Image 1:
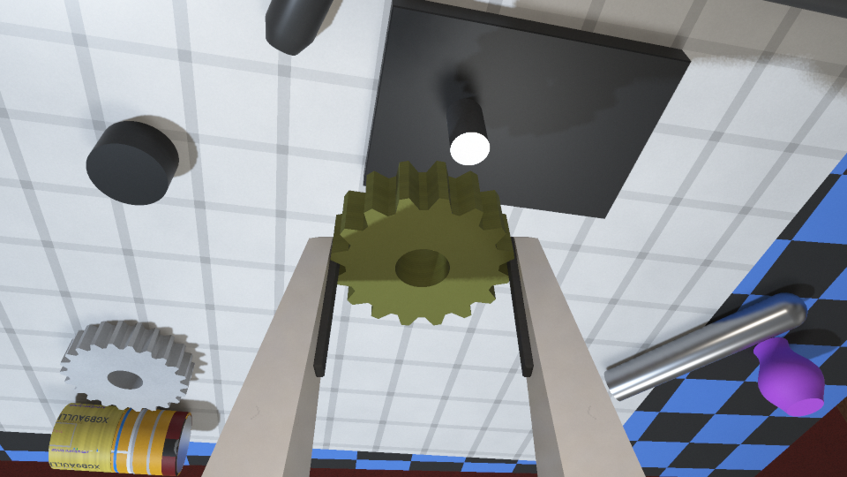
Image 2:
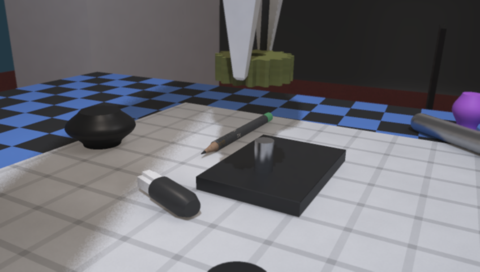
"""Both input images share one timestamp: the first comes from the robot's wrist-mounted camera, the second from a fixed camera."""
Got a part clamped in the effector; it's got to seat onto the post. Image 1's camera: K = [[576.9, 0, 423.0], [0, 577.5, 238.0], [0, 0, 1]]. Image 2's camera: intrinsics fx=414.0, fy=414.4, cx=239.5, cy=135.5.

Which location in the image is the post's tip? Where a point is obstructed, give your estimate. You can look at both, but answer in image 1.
(469, 149)

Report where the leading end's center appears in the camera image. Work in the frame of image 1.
(421, 230)

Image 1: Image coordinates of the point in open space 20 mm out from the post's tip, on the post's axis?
(476, 190)

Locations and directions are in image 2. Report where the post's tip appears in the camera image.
(264, 140)

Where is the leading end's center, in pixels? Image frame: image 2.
(253, 79)

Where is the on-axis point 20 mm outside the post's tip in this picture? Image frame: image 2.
(265, 108)

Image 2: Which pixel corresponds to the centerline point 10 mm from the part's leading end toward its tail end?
(254, 60)

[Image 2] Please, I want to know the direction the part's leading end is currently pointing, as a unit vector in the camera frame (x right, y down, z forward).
[-0.02, 0.95, 0.32]

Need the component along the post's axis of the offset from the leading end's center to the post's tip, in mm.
39.9

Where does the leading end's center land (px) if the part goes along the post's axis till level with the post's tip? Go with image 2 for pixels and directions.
(251, 148)

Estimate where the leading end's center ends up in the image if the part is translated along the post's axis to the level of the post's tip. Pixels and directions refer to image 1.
(417, 139)

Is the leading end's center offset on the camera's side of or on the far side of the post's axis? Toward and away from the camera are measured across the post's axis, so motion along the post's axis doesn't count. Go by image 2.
Camera's side

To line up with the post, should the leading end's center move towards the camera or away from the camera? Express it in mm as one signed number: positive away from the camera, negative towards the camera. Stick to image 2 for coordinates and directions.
+14.6

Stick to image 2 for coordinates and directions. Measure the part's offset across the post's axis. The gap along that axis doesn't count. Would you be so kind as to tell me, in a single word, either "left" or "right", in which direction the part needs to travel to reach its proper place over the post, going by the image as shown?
right

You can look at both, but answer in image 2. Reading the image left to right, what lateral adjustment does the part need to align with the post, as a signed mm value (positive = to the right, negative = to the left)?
+7.5 mm

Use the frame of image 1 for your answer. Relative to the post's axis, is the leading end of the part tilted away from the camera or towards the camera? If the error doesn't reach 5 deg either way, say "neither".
neither

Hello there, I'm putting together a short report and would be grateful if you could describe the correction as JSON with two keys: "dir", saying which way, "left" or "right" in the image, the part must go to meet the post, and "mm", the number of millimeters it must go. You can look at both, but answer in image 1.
{"dir": "right", "mm": 15.4}

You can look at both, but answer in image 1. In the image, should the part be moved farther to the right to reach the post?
Yes
